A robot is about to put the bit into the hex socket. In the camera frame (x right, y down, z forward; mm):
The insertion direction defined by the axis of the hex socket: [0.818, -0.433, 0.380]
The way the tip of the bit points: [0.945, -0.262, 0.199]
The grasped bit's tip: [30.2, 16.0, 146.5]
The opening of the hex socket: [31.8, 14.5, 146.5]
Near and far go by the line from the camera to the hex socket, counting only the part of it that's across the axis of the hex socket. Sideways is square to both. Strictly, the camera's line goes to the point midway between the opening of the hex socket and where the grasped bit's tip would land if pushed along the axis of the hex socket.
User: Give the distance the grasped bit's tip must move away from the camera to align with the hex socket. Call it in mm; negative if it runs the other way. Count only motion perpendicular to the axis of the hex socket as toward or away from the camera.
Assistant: -0.9
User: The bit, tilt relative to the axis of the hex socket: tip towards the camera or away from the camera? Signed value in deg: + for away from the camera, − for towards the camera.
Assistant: -8
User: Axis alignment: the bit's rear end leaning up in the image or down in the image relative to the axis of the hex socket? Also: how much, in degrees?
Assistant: up, 14°
